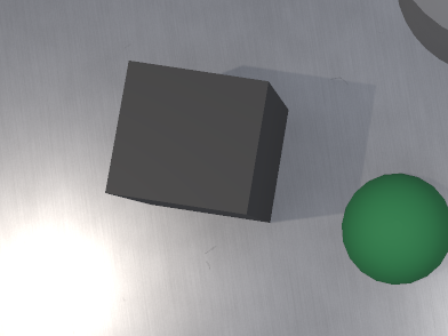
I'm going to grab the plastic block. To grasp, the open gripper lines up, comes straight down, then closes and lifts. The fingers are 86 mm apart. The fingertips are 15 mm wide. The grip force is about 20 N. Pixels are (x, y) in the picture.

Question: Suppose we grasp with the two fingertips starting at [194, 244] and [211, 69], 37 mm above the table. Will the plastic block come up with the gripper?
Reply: Yes.
